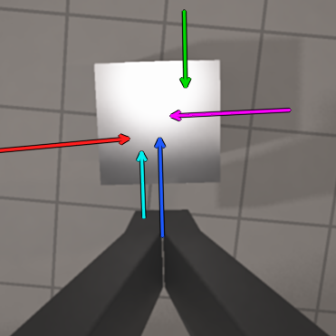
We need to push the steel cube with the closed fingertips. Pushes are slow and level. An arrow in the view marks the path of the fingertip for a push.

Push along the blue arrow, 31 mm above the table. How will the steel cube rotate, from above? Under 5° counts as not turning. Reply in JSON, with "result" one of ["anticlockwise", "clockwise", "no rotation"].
{"result": "no rotation"}
